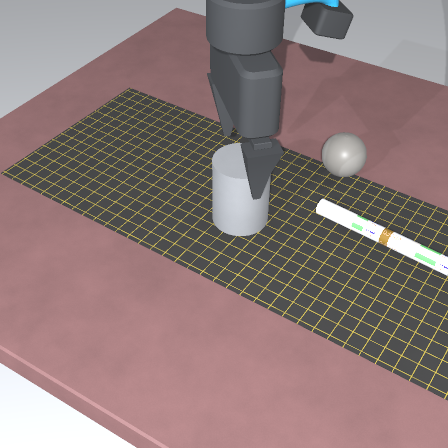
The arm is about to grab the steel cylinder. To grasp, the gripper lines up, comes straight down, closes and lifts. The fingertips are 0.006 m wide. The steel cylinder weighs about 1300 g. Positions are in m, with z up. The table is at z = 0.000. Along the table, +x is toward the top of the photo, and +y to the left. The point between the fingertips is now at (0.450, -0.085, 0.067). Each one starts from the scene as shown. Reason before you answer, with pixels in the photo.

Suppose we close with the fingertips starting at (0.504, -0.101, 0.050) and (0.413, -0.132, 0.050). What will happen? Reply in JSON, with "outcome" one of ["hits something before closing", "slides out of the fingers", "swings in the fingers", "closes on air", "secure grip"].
Open fingertips: (254, 145) and (291, 204)
Their height above the table: 0.050 m
Way in: clear.
The fingers overlap it by 0.021 m from their tips.
They meet a corner or a slope.
That's too steep for friction to hold.
Answer: {"outcome": "slides out of the fingers"}

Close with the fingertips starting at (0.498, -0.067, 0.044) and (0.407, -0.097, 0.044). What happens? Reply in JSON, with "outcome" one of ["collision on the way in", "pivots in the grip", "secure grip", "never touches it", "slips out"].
Open fingertips: (220, 153) and (254, 213)
Their height above the table: 0.044 m
Way in: clear.
The fingers overlap it by 0.027 m from their tips.
Width at the pads: 0.055 m
Once gripped, the pads press on it head-on.
Weight: about 1300 g
Center of mass: (240, 189), 0.004 m horizontally from the middle of where it's gripped
The pads can hold that.
Answer: {"outcome": "secure grip"}
